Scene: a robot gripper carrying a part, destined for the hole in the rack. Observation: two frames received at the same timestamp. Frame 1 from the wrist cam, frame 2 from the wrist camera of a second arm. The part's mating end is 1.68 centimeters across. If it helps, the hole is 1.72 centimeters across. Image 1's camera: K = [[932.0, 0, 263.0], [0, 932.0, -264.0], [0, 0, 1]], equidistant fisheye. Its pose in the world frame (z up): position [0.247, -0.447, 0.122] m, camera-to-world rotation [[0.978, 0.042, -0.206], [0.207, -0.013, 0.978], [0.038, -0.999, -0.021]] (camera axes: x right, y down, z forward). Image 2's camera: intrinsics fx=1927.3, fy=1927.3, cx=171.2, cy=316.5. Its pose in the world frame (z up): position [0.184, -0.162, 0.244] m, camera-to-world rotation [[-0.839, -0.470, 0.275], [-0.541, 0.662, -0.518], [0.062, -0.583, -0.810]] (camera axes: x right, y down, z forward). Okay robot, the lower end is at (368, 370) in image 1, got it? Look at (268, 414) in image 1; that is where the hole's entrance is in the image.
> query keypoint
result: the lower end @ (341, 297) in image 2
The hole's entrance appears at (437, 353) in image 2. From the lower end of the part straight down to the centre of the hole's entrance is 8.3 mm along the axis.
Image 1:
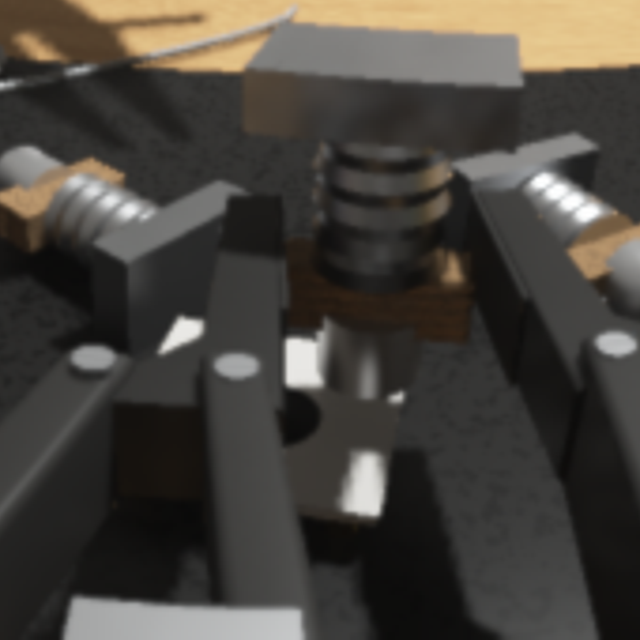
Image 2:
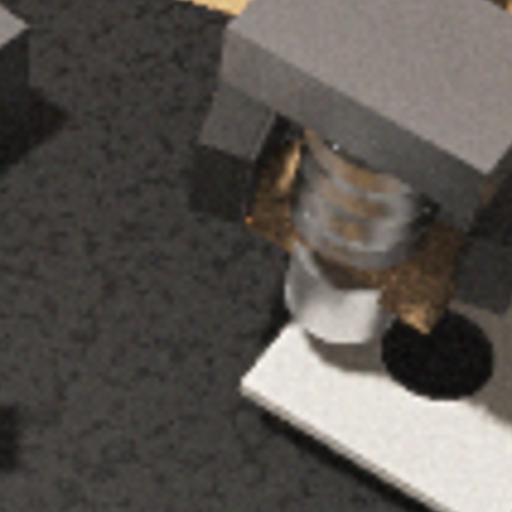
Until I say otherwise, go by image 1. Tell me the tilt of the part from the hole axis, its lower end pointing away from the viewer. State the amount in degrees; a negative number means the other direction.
-2
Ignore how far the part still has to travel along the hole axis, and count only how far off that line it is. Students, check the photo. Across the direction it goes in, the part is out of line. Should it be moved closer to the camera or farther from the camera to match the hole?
Closer
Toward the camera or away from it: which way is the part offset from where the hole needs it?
Away
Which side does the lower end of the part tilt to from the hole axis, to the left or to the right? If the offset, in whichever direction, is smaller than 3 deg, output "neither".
neither
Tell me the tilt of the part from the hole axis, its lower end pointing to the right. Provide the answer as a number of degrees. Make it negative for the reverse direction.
1
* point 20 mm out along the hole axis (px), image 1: (273, 323)
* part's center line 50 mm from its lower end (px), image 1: (388, 95)
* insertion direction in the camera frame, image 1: [-0.04, 1.00, 0.02]
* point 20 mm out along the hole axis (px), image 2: (462, 273)
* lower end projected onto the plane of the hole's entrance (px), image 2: (334, 330)
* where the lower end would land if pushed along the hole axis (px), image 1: (363, 406)
